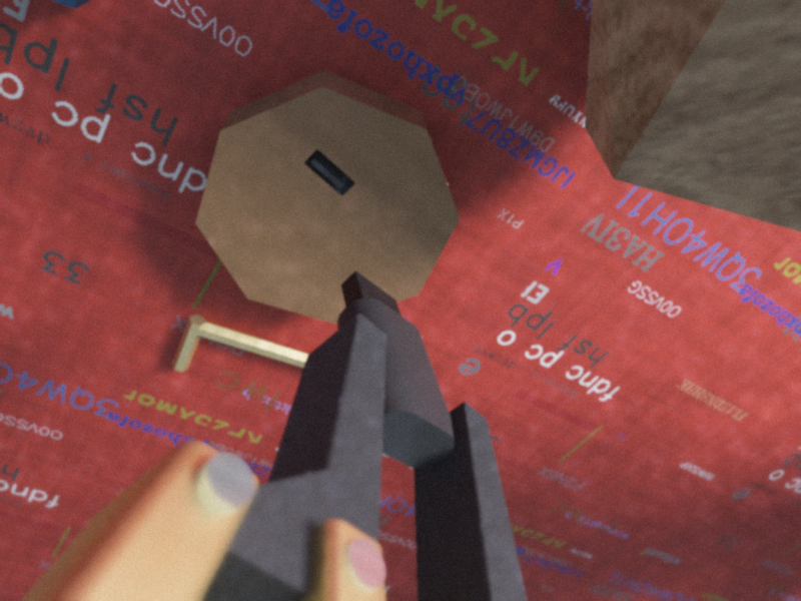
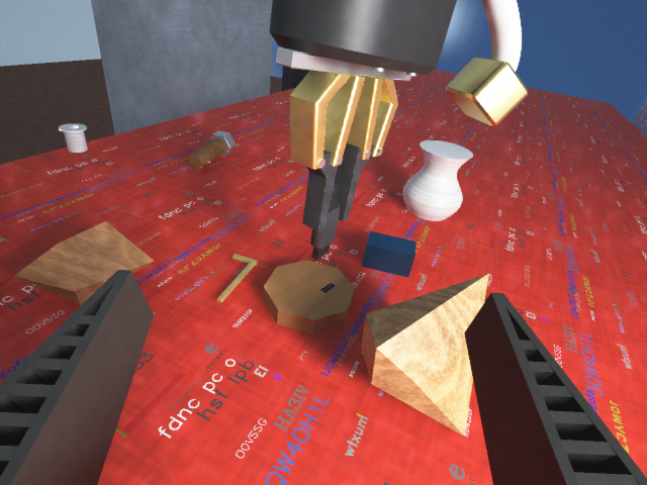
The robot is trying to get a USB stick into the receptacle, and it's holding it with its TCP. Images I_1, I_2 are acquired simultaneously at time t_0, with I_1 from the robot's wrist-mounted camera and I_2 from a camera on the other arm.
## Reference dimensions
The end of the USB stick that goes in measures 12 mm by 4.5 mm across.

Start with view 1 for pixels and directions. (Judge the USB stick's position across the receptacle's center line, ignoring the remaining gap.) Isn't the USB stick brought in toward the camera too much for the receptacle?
No
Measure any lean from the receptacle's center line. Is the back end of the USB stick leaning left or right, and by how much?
Right, 8°
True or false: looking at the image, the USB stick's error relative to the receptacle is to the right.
True
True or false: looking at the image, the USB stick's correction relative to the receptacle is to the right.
False
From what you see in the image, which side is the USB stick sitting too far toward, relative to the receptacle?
The right
